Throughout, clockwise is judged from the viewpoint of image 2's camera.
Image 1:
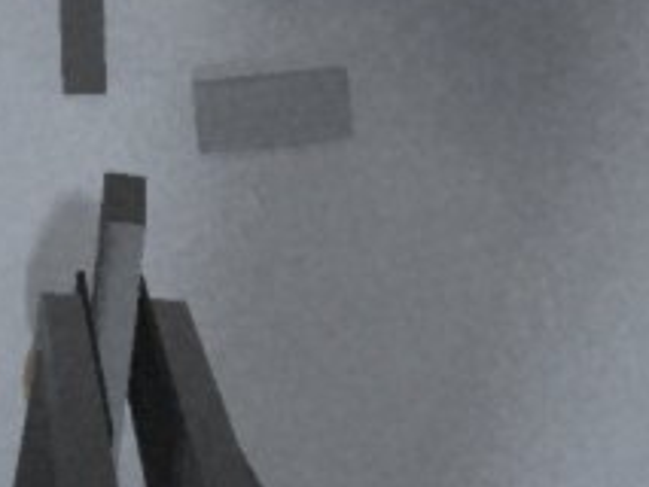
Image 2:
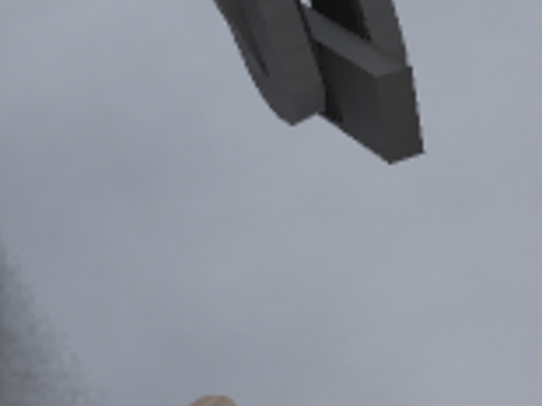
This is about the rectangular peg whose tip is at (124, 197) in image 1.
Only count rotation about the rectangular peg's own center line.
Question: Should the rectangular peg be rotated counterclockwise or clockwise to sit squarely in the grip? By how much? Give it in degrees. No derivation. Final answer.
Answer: 8.9° counterclockwise

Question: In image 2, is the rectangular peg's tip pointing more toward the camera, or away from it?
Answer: Toward
